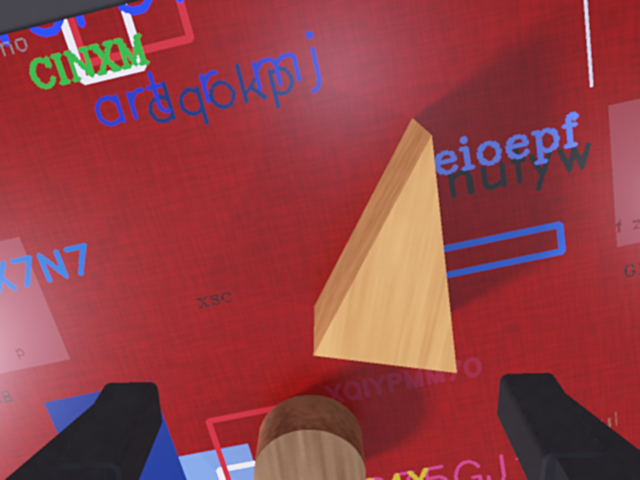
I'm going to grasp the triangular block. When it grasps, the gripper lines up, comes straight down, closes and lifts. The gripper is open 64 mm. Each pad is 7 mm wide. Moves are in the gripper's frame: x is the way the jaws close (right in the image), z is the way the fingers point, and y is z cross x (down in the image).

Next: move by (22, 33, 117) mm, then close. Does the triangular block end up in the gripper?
Yes.

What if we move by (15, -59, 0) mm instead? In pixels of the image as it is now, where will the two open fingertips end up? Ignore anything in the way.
(212, 79) and (621, 68)
